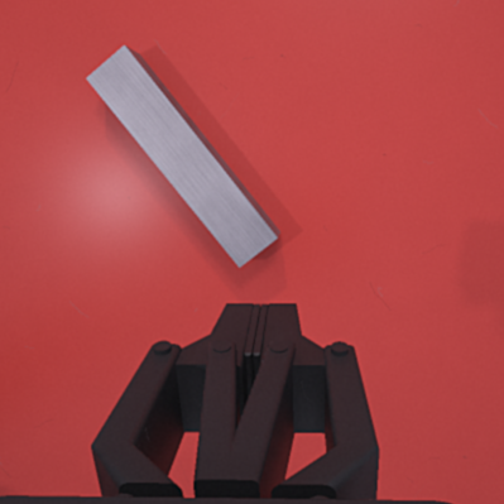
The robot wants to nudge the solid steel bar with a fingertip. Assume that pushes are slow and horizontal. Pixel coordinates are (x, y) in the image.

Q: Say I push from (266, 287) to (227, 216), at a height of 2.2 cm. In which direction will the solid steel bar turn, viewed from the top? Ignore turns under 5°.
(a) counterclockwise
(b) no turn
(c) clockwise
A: b
